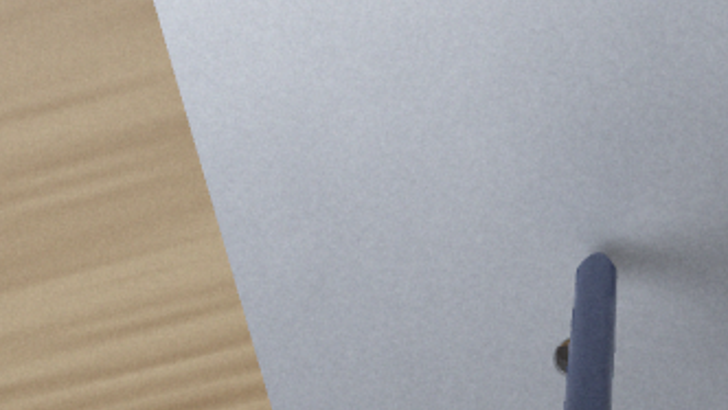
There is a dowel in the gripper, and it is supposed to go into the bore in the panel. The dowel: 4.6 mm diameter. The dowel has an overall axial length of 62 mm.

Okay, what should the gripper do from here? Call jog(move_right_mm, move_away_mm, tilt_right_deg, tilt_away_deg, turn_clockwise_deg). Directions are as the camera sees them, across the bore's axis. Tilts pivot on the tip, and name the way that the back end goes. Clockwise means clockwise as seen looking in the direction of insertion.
jog(-2.6, 13.2, 3, 2, 0)
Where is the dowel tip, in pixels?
(597, 264)
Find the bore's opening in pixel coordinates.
(578, 358)
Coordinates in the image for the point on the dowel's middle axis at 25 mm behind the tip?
(589, 378)
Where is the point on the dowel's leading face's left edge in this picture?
(584, 264)
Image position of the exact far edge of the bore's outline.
(579, 377)
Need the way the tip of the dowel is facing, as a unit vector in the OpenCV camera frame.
[0.06, -0.48, 0.88]
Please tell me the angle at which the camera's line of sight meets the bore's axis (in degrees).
31°
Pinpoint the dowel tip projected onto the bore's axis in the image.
(579, 366)
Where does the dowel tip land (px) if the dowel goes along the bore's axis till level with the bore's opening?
(597, 256)
